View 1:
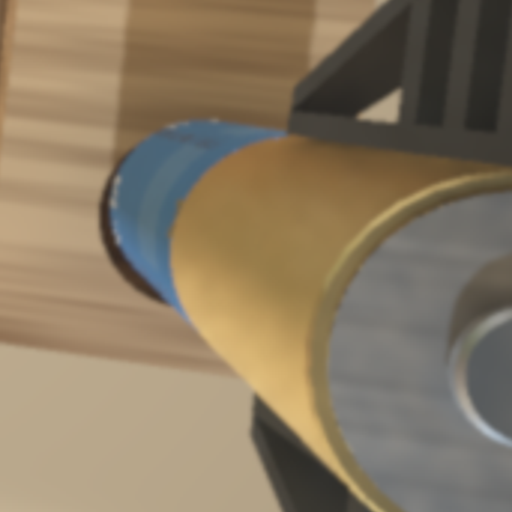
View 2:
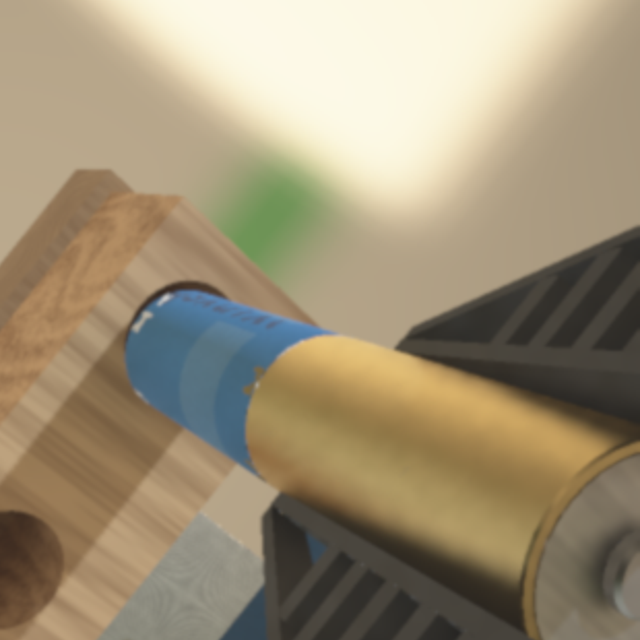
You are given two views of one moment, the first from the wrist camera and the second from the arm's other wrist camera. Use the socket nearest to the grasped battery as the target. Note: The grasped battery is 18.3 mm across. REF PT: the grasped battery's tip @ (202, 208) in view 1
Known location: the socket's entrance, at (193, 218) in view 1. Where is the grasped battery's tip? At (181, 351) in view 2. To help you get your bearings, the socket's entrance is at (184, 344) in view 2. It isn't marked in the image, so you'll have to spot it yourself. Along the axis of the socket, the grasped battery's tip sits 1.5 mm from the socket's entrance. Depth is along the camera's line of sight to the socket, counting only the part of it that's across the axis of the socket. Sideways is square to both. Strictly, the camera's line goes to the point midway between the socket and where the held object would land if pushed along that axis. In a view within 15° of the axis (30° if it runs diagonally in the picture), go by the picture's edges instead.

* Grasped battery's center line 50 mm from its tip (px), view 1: (392, 306)
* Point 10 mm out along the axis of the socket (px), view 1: (215, 231)
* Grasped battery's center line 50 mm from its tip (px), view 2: (455, 481)
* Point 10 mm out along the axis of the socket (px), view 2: (218, 359)
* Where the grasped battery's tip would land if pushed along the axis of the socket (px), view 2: (177, 349)
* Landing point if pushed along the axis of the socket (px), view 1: (199, 206)

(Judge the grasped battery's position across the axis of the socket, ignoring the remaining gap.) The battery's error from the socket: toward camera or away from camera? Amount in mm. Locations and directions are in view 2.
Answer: Toward camera, 0.7 mm.
